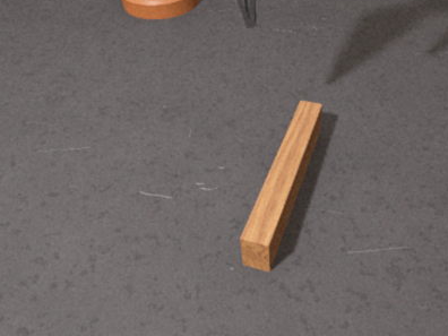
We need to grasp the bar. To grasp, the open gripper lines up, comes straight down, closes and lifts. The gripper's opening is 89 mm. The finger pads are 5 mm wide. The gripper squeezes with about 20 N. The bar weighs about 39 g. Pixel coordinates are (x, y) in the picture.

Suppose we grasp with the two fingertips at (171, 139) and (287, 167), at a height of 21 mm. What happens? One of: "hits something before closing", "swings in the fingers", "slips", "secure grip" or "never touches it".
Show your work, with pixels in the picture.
Way in: a finger hits the bar at (289, 159).
Answer: hits something before closing
